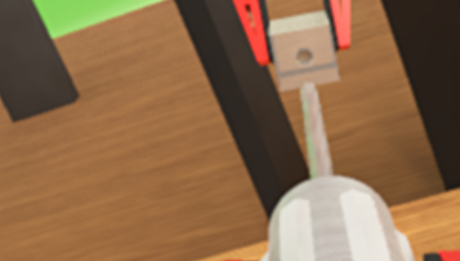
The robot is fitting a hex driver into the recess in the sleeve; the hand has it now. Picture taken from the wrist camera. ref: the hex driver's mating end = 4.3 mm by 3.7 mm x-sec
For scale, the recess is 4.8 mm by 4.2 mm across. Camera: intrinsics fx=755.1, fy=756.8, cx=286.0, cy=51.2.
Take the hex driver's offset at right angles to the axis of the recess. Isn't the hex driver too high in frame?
No
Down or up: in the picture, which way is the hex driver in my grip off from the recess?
down
